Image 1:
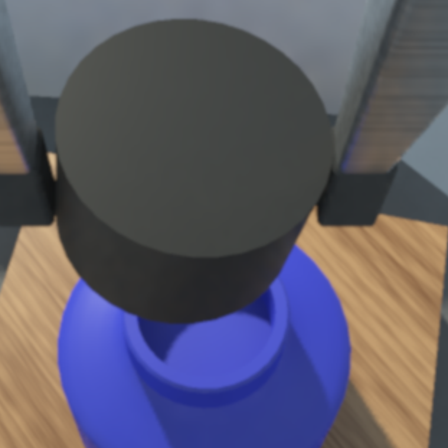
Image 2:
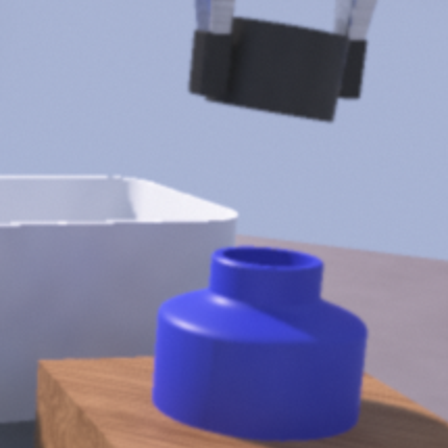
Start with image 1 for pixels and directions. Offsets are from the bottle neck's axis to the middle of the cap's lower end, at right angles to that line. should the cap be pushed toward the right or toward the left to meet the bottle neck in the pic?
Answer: toward the right
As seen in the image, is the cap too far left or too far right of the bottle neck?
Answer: Too far left
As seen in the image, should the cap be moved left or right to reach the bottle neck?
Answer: Right
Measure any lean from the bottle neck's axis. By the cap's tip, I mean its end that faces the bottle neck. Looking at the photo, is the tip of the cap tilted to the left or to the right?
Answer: To the left.
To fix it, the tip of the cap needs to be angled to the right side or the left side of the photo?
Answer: It needs to be angled to the right side.
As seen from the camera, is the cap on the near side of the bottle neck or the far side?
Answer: near
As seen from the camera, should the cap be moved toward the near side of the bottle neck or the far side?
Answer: far
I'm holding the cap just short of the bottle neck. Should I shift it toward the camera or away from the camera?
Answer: I should shift it away from the camera.
